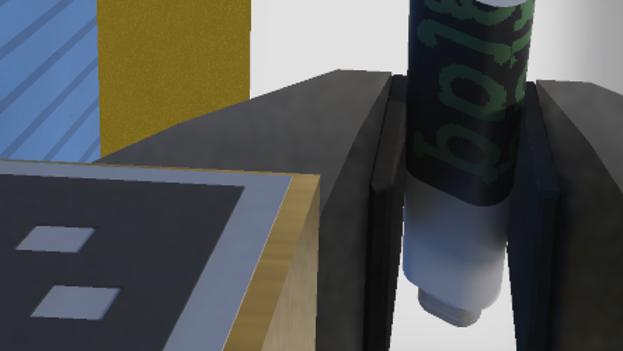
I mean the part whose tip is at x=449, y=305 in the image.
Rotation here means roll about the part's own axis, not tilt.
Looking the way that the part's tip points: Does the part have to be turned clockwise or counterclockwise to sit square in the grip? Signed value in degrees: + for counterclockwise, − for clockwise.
28
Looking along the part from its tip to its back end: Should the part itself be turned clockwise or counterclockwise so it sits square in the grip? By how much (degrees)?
28 deg clockwise
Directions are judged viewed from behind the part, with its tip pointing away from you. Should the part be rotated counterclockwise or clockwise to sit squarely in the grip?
counterclockwise
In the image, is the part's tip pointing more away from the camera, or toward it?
away
